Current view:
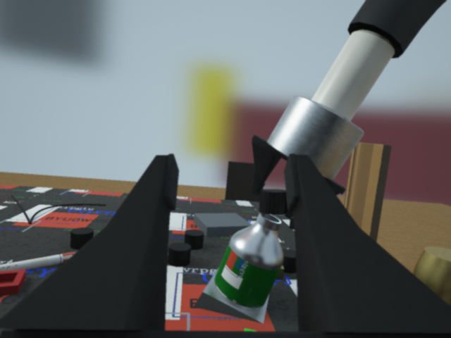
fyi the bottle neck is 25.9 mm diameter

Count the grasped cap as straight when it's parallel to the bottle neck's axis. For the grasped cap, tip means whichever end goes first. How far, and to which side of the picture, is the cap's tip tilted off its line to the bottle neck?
21° to the right
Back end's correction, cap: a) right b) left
a
